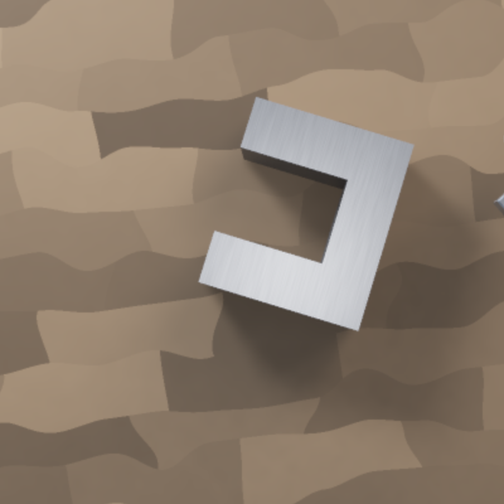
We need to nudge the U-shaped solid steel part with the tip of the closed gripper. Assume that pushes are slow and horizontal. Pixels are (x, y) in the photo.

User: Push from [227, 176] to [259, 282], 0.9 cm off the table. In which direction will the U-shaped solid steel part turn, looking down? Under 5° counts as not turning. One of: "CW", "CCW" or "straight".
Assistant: CCW
